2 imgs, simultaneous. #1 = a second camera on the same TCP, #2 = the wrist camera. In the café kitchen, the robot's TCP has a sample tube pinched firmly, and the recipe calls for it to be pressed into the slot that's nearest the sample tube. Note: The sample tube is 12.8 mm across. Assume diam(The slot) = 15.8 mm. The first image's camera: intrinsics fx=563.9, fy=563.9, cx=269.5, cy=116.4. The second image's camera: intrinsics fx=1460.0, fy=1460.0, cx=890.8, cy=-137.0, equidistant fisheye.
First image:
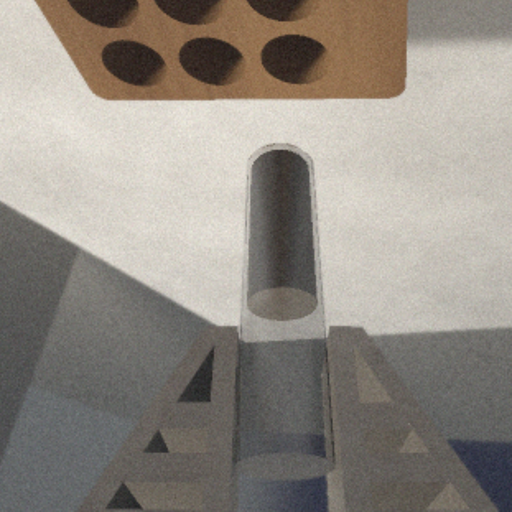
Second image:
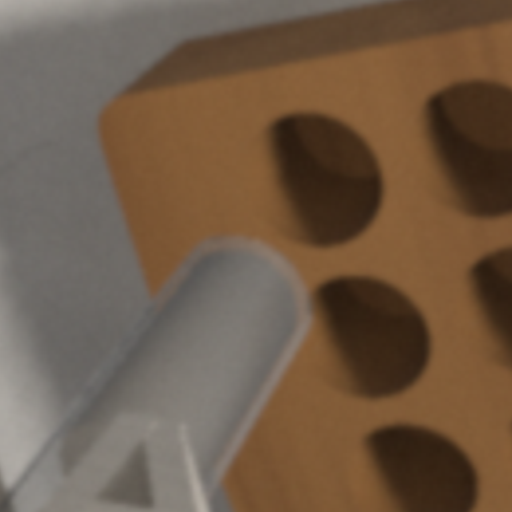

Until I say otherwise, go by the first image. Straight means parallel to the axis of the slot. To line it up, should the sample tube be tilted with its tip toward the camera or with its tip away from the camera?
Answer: Tilt it 7.7° with its tip toward the camera.
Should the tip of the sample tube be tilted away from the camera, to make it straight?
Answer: No
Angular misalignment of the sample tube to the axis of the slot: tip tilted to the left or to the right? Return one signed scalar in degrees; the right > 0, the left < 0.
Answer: -7.2
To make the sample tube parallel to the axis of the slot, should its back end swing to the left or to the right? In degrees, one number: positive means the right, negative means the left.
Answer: -7.2
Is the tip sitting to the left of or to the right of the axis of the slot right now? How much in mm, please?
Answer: left, 0.1 mm
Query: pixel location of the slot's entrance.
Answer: (295, 60)
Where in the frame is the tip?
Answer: (279, 163)
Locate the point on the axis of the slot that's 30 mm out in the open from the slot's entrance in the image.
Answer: (278, 175)
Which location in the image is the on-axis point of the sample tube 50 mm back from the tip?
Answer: (284, 463)
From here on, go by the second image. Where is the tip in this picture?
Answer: (249, 291)
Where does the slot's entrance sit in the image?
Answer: (313, 180)
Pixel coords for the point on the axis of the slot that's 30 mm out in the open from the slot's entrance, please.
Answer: (241, 295)
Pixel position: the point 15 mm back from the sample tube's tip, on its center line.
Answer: (187, 383)
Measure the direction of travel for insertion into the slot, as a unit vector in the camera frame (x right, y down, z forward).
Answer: [-0.15, -0.14, 0.98]
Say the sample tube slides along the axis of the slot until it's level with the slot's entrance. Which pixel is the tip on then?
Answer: (315, 186)
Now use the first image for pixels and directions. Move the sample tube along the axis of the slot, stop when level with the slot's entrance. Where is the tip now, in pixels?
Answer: (295, 58)
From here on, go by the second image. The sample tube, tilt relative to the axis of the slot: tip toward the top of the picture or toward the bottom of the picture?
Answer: up
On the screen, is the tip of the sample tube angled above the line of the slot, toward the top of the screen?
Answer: Yes
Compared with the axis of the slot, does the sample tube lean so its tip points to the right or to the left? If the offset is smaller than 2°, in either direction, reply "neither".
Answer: right
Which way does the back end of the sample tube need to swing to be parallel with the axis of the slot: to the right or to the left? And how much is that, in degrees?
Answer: right, 7.6°
